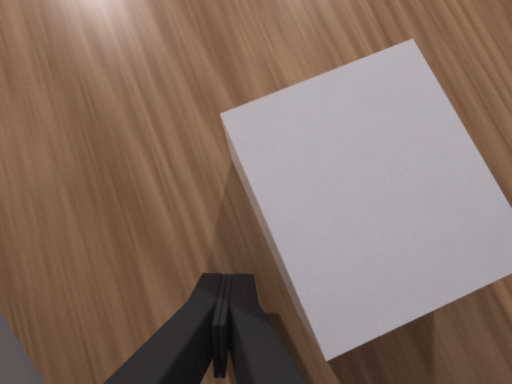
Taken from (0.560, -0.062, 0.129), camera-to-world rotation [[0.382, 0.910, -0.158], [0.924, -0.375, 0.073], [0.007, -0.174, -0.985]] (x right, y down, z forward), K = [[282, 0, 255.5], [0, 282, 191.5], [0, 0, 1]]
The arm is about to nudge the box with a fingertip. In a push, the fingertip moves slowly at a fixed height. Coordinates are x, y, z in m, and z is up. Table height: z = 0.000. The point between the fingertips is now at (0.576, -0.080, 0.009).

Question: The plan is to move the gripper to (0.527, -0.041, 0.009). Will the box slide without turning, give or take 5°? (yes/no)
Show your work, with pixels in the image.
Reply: The push goes from (227, 296) to (267, 153).
In the image, it goes mostly up.
The center of mass is at (347, 196). Projected to the push's height, it's at (335, 201).
The push's line passes left of the center of mass.
Pushing up, left of the center of mass, turns it clockwise.
Answer: no

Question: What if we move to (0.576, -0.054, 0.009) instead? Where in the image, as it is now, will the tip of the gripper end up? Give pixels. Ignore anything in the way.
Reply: (286, 271)

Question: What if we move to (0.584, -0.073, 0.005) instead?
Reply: (250, 306)

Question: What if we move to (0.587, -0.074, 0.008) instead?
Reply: (252, 316)
